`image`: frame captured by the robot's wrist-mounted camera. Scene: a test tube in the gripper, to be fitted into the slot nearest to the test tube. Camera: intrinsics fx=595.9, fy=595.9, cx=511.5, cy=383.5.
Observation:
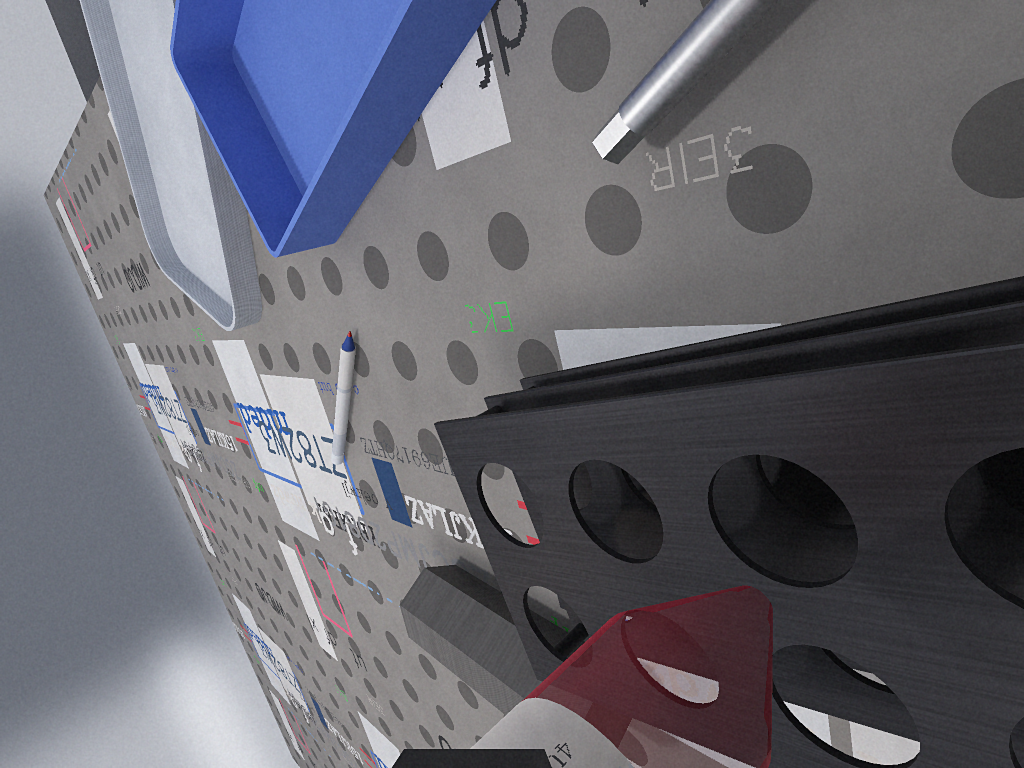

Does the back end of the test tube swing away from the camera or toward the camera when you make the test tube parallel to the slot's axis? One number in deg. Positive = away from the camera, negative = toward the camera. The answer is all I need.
+3
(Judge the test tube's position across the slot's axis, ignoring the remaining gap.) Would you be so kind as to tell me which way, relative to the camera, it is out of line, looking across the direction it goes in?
Away from the camera
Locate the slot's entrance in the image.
(776, 521)
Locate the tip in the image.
(753, 603)
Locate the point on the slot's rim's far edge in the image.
(744, 562)
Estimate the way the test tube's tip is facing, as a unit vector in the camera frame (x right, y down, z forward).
[0.71, -0.31, 0.64]
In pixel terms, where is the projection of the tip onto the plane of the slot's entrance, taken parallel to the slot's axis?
(796, 548)
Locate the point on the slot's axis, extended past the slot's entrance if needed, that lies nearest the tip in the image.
(731, 574)
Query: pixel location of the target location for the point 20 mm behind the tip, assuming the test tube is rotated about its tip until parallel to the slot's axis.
(688, 687)
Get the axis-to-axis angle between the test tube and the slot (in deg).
3 deg
